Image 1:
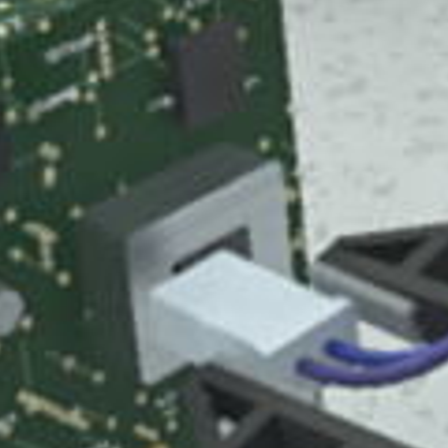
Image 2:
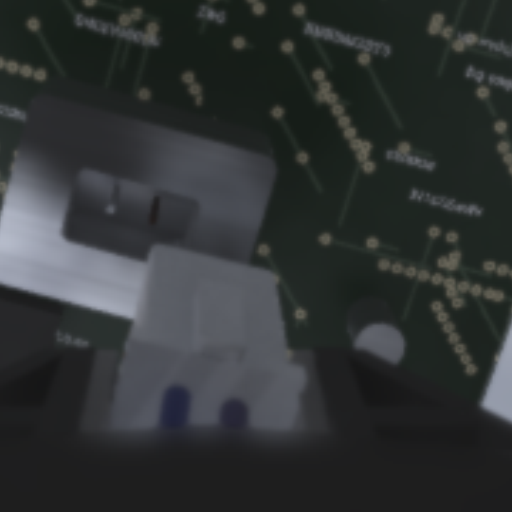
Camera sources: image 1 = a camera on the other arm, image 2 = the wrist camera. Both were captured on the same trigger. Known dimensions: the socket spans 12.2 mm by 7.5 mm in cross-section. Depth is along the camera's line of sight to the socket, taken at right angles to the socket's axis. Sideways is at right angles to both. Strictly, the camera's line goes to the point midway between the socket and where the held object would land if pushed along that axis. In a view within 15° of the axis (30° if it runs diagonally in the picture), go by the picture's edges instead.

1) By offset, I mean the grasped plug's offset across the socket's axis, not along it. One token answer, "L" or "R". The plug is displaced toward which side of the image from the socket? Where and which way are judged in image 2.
R
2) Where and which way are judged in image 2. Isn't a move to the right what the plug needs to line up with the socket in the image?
No
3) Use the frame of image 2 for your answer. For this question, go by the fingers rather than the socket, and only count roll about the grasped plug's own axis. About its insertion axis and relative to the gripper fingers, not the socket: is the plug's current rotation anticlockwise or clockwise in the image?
clockwise
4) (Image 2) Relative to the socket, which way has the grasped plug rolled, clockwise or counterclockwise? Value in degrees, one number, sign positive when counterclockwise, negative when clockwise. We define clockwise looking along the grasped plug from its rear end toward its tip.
1
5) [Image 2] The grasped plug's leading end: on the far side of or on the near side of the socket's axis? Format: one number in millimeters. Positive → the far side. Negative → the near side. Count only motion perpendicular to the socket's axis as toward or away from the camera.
3.8
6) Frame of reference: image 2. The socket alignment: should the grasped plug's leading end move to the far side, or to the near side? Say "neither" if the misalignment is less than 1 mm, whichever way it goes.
near side
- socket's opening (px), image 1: (213, 270)
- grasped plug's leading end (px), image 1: (189, 295)
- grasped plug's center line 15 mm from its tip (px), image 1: (280, 339)
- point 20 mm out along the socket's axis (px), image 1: (333, 326)
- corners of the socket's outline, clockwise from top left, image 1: (170, 263), (248, 221), (254, 277), (177, 321)
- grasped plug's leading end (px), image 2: (205, 290)
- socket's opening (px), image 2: (130, 220)
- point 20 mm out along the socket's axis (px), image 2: (110, 306)
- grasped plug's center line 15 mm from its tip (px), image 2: (205, 368)
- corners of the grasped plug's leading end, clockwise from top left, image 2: (153, 241), (276, 271), (256, 338), (135, 308)
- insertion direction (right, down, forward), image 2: [0.01, -0.20, 0.98]
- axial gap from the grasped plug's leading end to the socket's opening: 5.6 mm
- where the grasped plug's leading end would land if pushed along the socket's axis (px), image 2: (205, 267)
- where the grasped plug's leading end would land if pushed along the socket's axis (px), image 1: (157, 280)
